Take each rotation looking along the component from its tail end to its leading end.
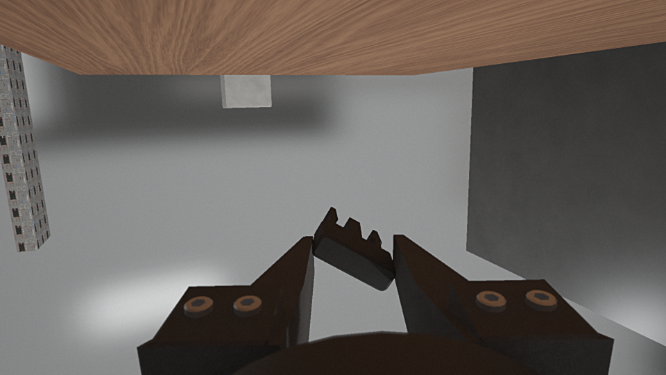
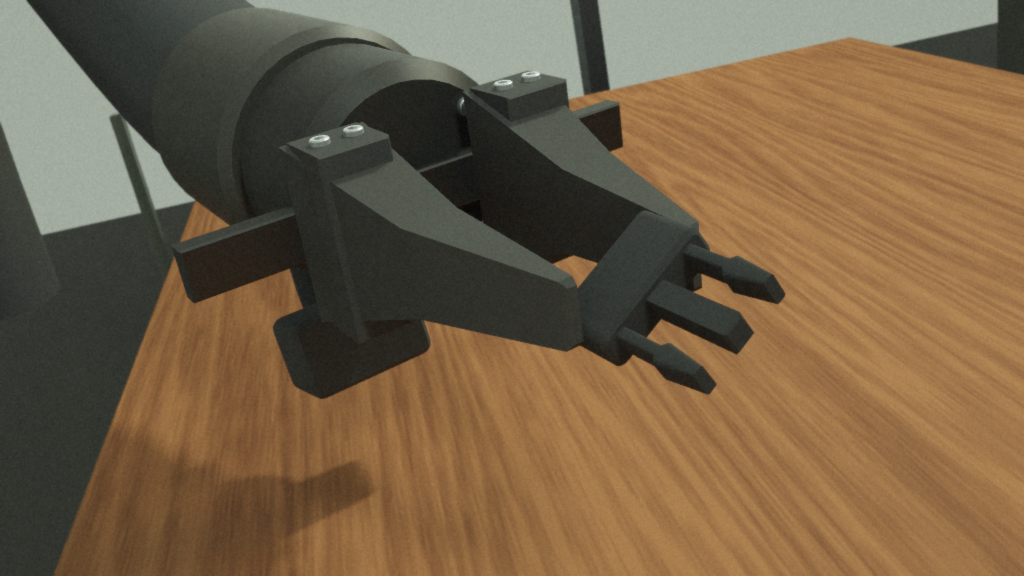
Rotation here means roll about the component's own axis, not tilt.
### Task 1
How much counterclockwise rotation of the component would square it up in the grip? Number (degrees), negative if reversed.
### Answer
31

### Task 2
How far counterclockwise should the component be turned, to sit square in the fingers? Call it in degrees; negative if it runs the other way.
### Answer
31
